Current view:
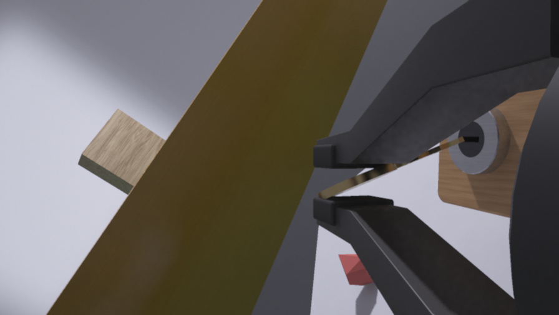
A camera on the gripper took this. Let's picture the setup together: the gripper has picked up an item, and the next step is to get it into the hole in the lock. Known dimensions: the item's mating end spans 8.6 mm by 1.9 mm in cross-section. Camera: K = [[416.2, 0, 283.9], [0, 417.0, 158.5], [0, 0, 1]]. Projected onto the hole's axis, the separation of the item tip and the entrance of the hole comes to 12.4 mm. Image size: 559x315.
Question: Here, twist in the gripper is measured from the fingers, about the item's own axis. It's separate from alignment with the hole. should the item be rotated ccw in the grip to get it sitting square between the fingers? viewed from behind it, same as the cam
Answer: no
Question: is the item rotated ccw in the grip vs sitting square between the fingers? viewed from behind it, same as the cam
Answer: yes
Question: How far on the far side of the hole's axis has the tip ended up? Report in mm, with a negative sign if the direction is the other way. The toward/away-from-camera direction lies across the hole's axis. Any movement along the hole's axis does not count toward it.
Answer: -9
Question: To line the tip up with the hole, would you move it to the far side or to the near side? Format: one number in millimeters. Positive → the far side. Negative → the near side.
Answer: 9
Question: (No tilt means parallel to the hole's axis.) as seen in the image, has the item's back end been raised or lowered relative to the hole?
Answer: it's been lowered.
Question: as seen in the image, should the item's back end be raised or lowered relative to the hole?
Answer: it should be raised.
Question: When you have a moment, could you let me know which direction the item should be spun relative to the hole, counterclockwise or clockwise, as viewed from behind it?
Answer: Clockwise
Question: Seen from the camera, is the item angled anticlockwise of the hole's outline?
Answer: Yes
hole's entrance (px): (470, 139)
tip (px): (461, 139)
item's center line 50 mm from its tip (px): (347, 185)
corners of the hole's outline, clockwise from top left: (462, 136), (479, 136), (479, 142), (462, 141)
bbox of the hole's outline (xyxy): [462, 136, 479, 142]
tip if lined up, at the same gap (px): (445, 139)
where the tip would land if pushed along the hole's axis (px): (487, 140)
